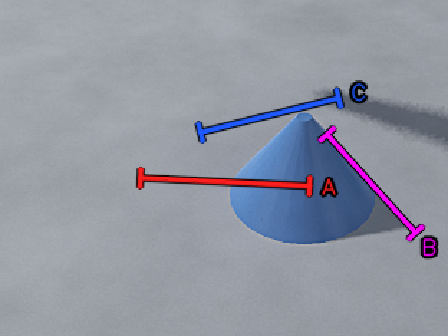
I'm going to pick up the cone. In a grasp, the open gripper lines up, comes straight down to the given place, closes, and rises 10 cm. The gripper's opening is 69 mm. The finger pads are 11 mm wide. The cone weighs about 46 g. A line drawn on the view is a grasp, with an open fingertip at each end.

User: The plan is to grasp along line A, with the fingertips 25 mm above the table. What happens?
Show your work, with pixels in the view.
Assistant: Open fingertips: [140, 177] and [309, 186]
Way in: clear.
Between the pads: nothing. They close 5 mm to the side of it.
Answer: The fingers miss it, and close on air.
